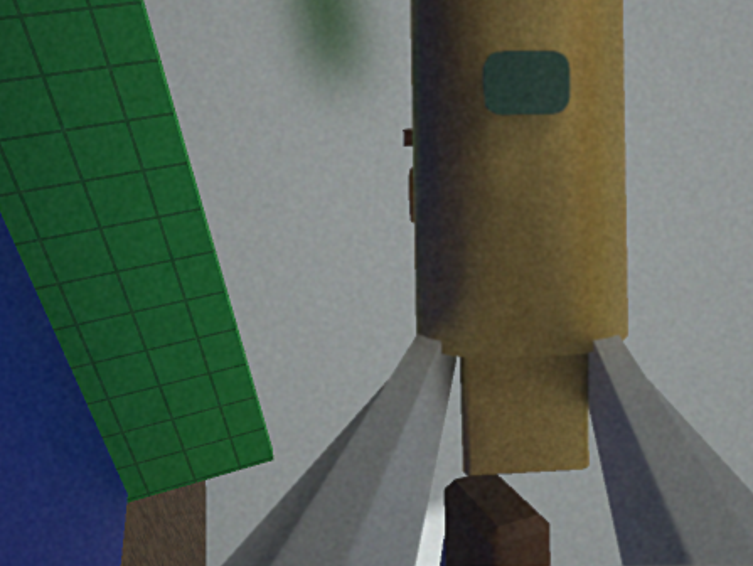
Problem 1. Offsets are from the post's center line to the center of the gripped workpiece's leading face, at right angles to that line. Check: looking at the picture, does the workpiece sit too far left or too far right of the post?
Too far right

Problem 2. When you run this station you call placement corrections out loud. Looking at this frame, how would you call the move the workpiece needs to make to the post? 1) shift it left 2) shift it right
1

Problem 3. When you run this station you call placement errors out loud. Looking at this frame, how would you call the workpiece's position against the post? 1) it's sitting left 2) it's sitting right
2

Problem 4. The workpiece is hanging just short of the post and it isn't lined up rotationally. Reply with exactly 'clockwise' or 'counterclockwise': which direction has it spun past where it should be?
clockwise

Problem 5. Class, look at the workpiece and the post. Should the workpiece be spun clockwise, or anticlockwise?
anticlockwise

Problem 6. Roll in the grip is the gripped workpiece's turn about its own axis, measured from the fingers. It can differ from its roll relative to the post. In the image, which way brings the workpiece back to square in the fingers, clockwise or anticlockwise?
clockwise

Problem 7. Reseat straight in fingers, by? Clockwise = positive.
+4.4°
